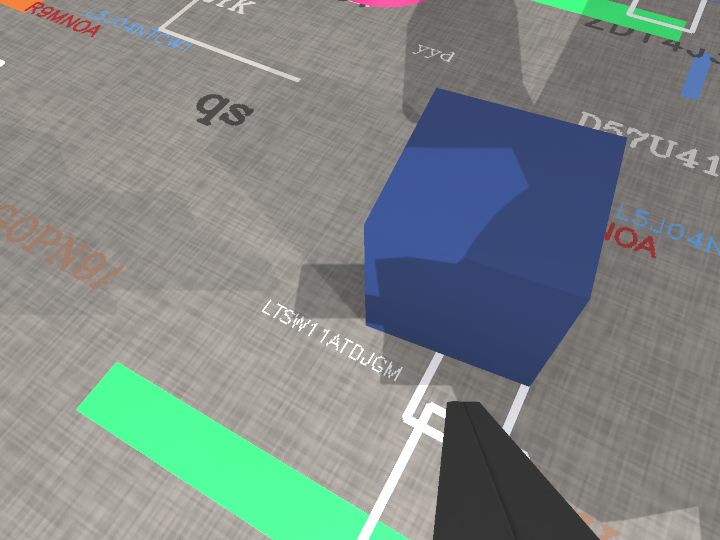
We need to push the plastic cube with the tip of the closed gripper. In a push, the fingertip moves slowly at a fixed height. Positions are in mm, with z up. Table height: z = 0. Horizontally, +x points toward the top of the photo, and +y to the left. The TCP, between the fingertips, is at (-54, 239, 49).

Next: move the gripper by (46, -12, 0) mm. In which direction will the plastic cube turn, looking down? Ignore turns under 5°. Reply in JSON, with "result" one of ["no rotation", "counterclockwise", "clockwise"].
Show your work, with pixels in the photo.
The push goes from (461, 414) to (489, 237).
In the photo, it goes mostly up.
The center of mass is at (483, 240). Projected to the push's height, it's at (497, 195).
The push's line passes through the center of mass.
Pushing up, through the center of mass, slides it with almost no turn.
Answer: {"result": "no rotation"}
